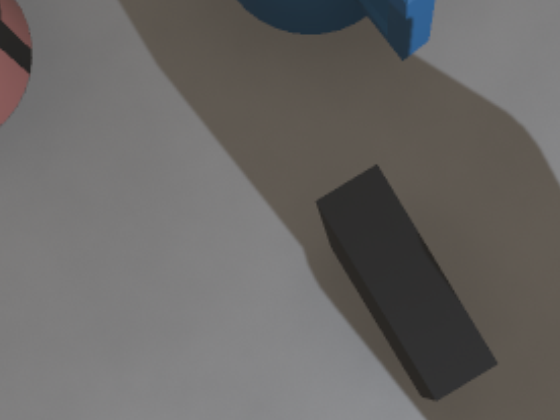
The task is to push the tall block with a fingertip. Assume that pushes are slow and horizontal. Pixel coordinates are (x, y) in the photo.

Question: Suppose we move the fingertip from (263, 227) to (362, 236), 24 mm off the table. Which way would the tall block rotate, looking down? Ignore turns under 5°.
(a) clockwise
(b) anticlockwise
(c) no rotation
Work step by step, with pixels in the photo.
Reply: In the photo, it goes mostly right.
The center of mass is at (402, 297). Projected to the push's height, it's at (400, 302).
The push's line passes above the center of mass.
Pushing right, above the center of mass, turns it clockwise.
Answer: a
